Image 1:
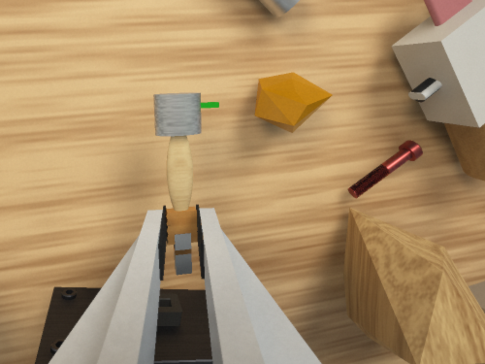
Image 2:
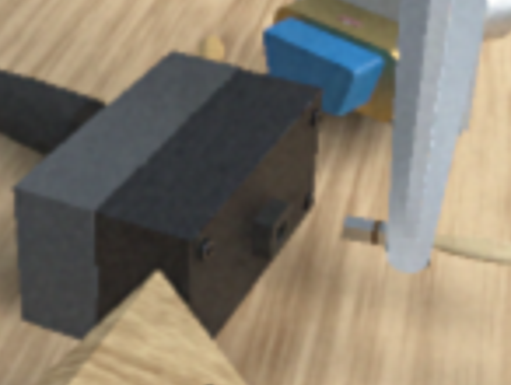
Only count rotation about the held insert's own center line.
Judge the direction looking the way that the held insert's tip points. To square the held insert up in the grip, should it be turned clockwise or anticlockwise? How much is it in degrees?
8 degrees clockwise
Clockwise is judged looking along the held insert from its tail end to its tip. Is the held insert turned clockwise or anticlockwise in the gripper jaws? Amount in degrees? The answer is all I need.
8 degrees anticlockwise
